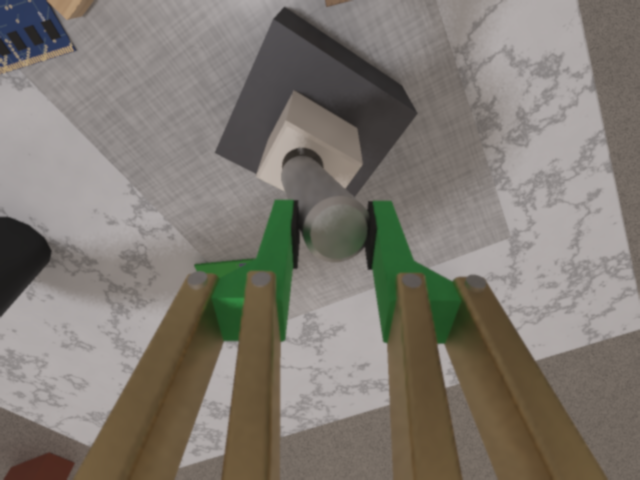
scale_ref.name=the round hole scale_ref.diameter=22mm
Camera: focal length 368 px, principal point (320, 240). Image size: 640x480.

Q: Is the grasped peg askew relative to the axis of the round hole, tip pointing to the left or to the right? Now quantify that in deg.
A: 9° left

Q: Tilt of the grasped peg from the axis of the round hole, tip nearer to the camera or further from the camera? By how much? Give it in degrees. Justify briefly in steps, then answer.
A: Tip at (301, 176)
50 mm back along its center line: (317, 200)
If it were straight, that would be at (293, 233)
The difference has a component of 31.7 px nearer to the camera
At about 2.04 px/mm, that's 31.7 / 2.04 = 15.5 mm
Its tail end leans asin(15.5 / 50) = 18° that way, so its tip points further from the camera
So: 18° further

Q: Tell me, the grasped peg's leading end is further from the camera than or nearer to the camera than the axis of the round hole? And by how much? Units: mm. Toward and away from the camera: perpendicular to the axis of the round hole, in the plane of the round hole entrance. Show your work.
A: Tip at (301, 176), round hole at (302, 167)
Gap along the axis ≈ 3.2 mm
Pushed straight in, it lands at (301, 173)
Its miss has a component of 6.2 px further from the camera
Scale that way ≈ 1.72 px/mm
Offset = 6.2 / 1.72 = 3.6 mm
So: 3.6 mm further
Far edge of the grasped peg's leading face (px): (299, 192)
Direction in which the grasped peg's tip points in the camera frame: [-0.18, -0.35, 0.92]
